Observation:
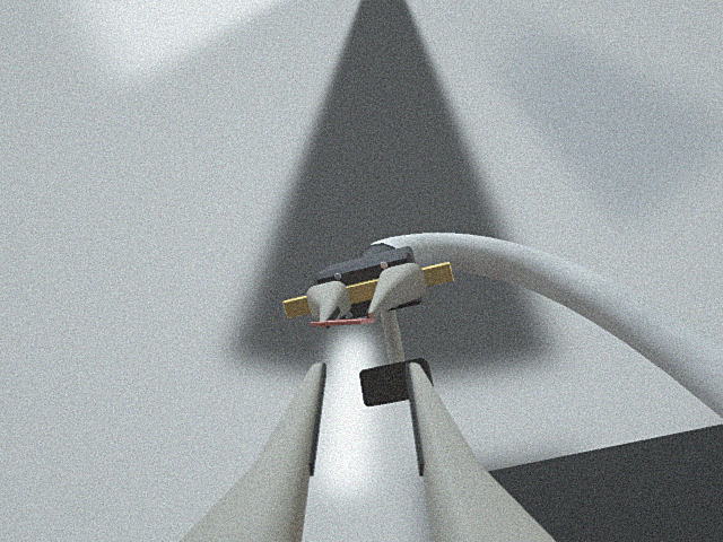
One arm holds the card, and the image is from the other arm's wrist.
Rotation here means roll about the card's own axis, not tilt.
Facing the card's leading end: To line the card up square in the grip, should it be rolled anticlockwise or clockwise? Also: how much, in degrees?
anticlockwise, 9 deg
